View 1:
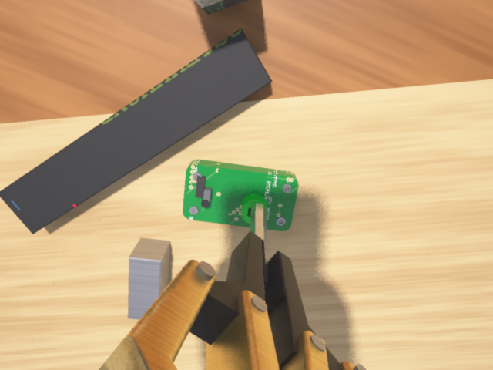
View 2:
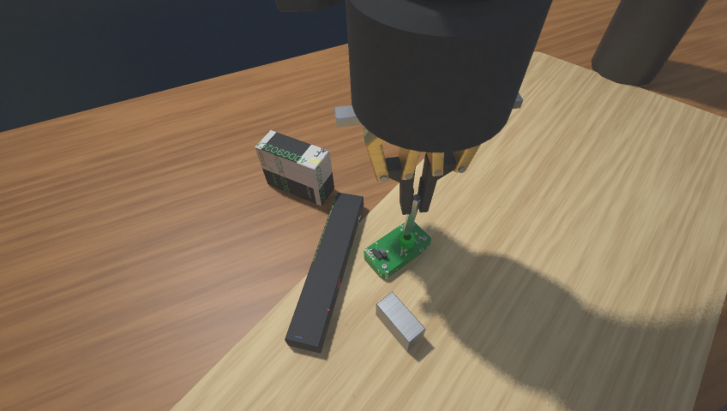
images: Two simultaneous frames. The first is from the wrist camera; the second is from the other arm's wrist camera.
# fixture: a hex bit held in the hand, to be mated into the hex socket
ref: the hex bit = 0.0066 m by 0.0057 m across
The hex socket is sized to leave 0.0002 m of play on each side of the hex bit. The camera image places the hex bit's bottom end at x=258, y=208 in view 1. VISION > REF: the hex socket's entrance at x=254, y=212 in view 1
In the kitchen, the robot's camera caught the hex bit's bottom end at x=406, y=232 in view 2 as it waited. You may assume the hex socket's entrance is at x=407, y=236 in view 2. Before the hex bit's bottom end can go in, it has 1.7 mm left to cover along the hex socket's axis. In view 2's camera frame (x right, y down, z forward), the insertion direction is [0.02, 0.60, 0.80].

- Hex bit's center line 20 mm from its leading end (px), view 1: x=258, y=232
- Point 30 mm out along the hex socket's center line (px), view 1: x=255, y=243
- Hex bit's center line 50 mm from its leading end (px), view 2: x=416, y=198
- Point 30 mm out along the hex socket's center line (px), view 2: x=410, y=215
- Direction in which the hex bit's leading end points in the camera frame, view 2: [-0.05, 0.52, 0.86]
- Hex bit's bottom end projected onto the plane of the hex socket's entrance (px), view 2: x=406, y=233
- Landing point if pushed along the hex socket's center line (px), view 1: x=258, y=207

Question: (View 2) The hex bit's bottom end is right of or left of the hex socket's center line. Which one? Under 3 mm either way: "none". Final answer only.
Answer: none

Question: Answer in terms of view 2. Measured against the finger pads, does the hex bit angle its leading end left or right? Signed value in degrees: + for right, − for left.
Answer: -3

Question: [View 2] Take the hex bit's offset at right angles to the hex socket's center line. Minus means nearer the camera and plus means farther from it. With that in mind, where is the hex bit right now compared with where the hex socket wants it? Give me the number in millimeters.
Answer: +3.1 mm

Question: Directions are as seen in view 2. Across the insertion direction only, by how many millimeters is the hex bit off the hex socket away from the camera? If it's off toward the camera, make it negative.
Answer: +3.1 mm

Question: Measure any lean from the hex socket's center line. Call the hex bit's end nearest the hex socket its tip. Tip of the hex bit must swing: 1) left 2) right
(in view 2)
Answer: 2

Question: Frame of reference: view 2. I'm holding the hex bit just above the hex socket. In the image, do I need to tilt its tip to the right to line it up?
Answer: Yes

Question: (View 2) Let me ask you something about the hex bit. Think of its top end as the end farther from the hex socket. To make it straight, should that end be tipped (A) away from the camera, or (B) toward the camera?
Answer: A

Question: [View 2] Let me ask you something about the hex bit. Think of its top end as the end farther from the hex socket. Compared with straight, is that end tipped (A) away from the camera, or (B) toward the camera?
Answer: B

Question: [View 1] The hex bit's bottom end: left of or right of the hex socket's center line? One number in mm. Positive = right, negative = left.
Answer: 1.9
